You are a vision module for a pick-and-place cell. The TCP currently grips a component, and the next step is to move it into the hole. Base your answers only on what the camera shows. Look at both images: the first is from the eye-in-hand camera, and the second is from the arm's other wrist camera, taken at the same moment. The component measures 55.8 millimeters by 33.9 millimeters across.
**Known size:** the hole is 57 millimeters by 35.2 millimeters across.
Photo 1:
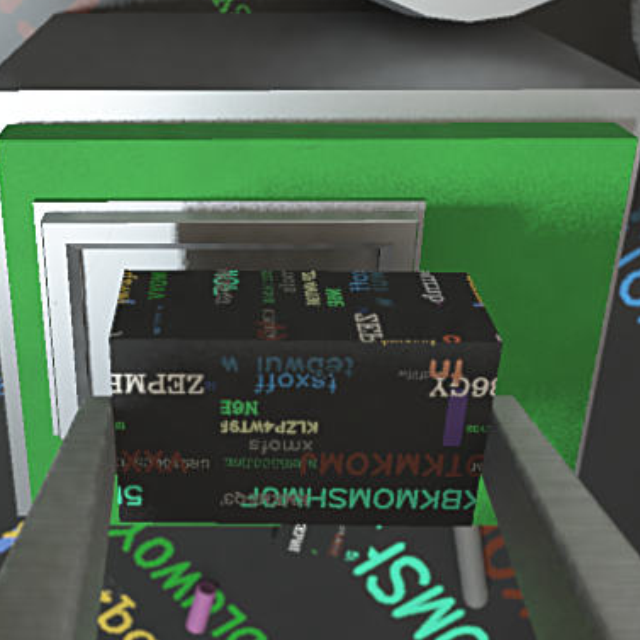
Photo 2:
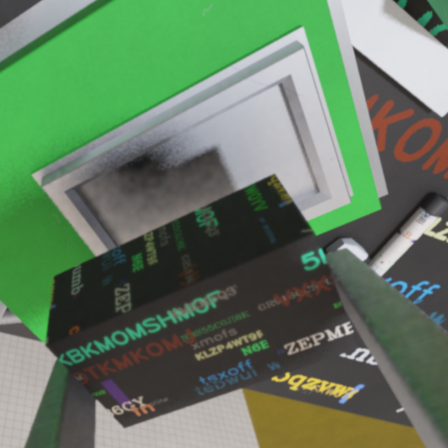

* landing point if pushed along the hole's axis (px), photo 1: [283, 306]
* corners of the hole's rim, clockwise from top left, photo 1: [76, 253], [382, 252], [369, 413], [88, 413]
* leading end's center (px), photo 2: [186, 277]
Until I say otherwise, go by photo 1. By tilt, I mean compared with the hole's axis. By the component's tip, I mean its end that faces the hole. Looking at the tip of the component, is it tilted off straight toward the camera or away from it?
Toward
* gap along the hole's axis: 20 mm
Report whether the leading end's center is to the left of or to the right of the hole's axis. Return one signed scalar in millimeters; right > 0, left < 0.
11
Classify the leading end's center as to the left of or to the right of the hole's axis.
right
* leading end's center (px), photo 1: [291, 358]
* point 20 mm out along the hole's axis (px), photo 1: [230, 390]
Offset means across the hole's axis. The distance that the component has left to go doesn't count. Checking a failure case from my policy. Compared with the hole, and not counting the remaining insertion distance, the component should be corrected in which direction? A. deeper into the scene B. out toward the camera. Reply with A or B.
A
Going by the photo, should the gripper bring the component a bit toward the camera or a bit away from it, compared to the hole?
A bit away from the camera, 5 mm.
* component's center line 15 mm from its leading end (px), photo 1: [296, 409]
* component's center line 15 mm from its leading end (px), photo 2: [197, 321]
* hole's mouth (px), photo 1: [229, 336]
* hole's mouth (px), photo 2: [199, 195]
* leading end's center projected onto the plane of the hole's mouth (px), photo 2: [174, 227]
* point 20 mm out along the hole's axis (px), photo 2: [215, 241]
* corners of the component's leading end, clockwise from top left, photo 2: [53, 275], [274, 172], [317, 278], [120, 355]
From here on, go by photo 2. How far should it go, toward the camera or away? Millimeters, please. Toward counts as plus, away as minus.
+8 mm
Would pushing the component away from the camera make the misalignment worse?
Yes
